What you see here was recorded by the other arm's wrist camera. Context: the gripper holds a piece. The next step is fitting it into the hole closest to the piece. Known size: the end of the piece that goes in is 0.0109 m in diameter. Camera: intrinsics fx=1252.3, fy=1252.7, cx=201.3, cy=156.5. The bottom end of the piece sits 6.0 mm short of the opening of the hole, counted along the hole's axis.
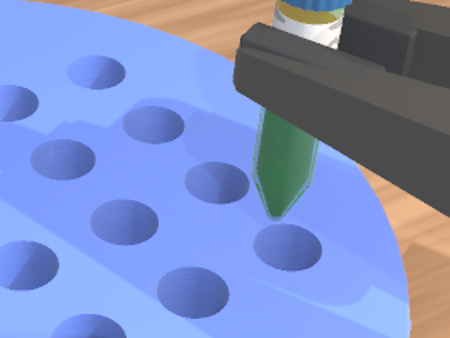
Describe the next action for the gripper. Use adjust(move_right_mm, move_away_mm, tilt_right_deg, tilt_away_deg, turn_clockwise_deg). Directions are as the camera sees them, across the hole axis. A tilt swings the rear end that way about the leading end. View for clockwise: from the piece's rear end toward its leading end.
adjust(3.1, -0.9, -1, -1, 0)
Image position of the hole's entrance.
(287, 247)
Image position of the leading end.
(275, 216)
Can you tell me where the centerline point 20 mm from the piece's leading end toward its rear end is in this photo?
(289, 128)
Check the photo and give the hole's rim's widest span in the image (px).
69 px
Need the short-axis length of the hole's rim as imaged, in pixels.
47 px
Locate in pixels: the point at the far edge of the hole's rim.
(290, 224)
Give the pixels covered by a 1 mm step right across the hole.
5.5
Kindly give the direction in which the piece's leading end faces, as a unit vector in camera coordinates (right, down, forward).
[-0.09, 0.78, 0.62]
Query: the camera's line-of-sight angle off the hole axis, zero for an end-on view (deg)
48°
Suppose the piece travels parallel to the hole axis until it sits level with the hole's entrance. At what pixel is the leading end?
(271, 241)
